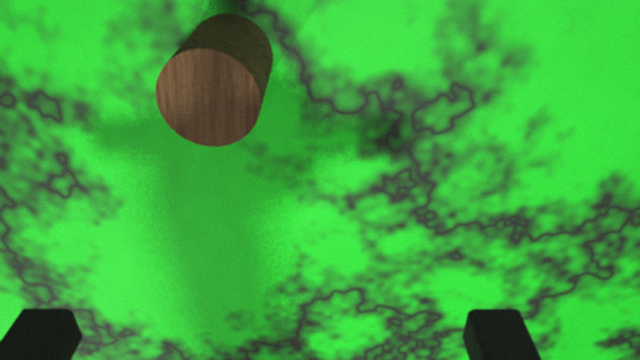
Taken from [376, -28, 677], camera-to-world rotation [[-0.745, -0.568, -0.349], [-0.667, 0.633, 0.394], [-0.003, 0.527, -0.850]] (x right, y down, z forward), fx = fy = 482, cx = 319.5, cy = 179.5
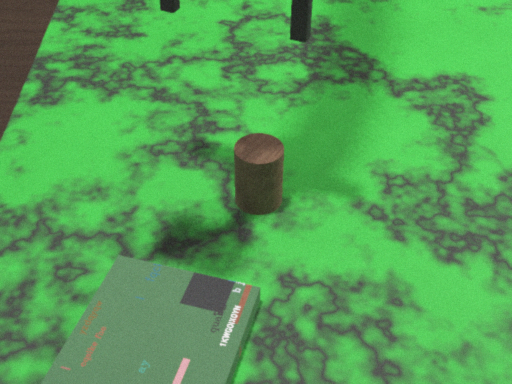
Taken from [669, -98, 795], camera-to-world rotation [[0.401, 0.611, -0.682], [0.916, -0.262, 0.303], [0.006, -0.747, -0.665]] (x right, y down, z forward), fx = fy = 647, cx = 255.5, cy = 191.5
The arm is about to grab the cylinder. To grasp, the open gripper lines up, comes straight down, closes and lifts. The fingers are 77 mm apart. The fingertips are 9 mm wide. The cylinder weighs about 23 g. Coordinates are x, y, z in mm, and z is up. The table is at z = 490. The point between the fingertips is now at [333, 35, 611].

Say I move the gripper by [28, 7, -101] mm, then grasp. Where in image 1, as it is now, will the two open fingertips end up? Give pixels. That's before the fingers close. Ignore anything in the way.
[115, 81] and [328, 81]

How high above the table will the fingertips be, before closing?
20 mm

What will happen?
It's held firmly, and lifts cleanly.
